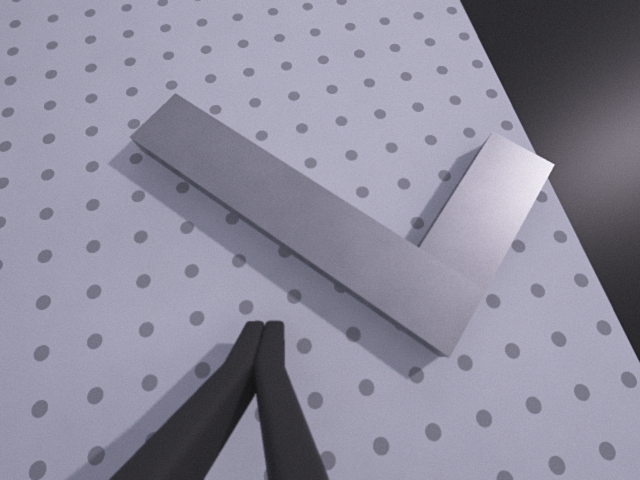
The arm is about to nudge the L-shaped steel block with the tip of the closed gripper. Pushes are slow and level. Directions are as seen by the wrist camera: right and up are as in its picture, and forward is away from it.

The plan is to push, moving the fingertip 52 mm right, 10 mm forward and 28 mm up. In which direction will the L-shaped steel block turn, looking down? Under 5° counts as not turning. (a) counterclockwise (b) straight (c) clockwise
a

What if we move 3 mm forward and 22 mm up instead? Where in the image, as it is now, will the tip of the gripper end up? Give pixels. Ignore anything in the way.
(267, 275)

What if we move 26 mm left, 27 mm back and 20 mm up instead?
(156, 293)

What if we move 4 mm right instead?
(276, 337)

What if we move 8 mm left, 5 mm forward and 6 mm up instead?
(245, 317)
